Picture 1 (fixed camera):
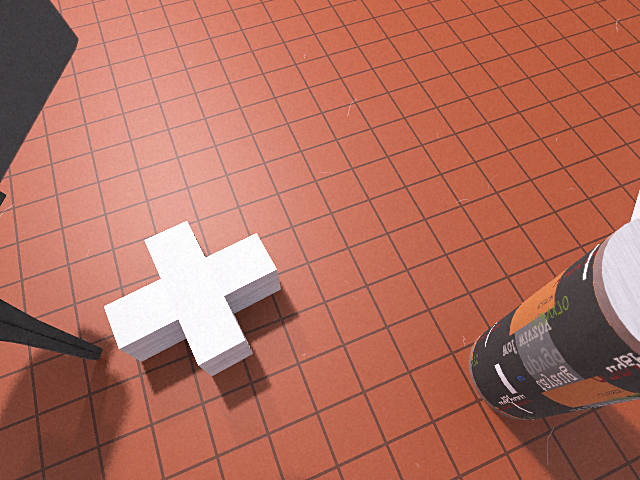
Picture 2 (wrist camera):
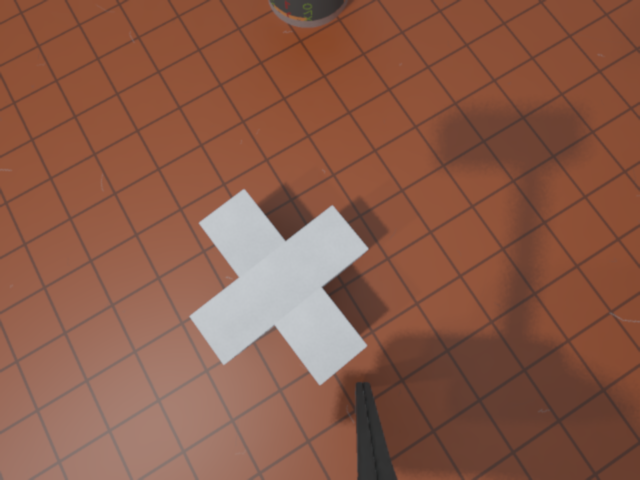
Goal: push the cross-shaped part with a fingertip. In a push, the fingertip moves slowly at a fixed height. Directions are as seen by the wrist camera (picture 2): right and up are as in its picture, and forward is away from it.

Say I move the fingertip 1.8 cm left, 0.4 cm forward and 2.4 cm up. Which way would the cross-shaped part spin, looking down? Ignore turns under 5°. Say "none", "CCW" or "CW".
none

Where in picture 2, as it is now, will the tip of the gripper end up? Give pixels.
(326, 336)

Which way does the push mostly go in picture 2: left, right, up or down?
up

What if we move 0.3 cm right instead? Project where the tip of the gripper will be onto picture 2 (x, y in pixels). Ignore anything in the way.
(367, 386)
